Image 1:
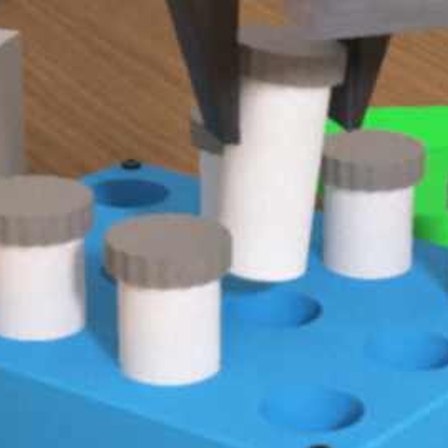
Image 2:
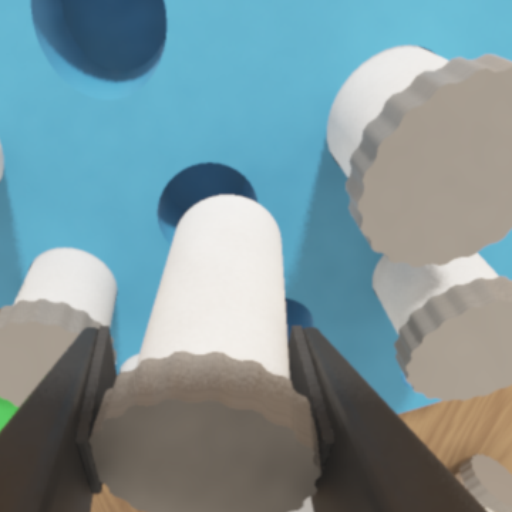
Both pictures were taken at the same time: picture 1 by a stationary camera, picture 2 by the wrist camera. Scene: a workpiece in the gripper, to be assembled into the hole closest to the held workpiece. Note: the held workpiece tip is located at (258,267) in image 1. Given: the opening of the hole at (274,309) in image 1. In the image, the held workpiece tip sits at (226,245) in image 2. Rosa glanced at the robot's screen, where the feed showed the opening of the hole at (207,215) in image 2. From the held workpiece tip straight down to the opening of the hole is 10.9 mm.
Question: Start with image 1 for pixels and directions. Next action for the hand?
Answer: Tilt the workpiece's tail end 6.7° to the left and 2.7° toward the viewer, pivoting on its tip. Move the workpiece 4.1 mm to the right. Then guide it straight in.

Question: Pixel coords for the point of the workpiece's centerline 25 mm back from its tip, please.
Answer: (270,167)

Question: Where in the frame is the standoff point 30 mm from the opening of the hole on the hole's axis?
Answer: (275,192)

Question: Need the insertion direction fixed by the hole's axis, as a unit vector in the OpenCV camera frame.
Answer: [-0.06, 0.90, 0.43]

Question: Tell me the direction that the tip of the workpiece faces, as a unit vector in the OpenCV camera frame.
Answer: [-0.17, 0.91, 0.37]

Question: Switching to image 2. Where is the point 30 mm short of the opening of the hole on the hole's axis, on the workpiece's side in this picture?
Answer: (214,291)

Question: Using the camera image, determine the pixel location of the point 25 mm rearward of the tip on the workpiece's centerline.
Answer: (218,318)

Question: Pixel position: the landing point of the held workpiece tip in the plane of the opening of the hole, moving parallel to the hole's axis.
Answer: (223,221)

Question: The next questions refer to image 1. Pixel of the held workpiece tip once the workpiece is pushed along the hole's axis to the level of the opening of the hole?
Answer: (257,309)

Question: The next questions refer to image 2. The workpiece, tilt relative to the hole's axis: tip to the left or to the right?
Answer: right

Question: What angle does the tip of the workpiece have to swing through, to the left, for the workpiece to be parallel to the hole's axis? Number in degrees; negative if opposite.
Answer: +7.1
